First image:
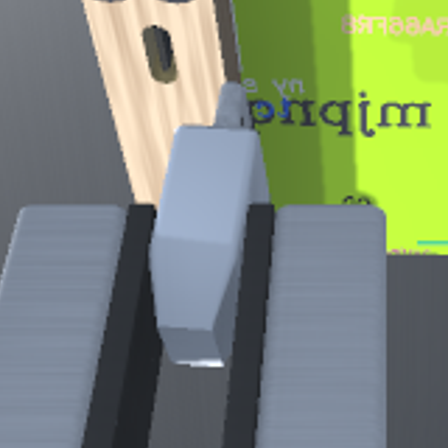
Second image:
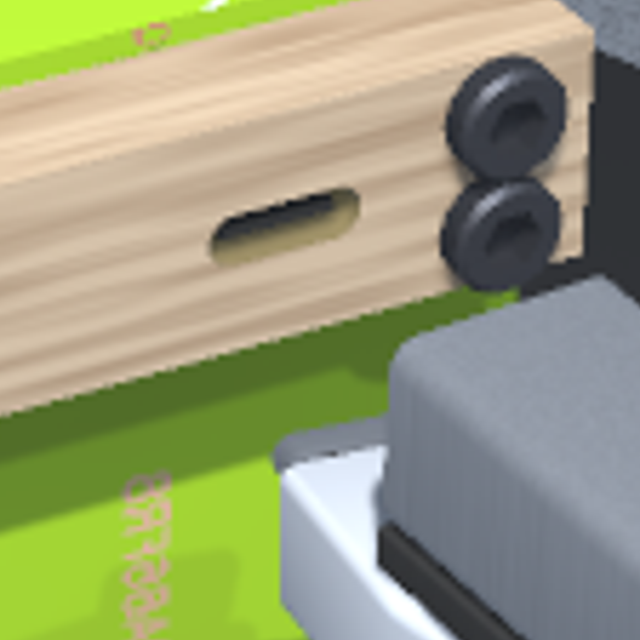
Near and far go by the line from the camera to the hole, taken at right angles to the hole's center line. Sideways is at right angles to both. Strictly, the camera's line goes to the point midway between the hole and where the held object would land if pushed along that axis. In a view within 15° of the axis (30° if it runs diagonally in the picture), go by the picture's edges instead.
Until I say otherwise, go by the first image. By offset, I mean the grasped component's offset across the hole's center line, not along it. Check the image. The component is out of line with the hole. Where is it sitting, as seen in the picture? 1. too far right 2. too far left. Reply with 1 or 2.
1
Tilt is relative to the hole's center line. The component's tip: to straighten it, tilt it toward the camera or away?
Away, by 8°.
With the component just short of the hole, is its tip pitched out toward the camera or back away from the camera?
Out toward the camera
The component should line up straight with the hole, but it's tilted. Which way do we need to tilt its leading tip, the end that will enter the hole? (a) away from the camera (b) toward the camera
a
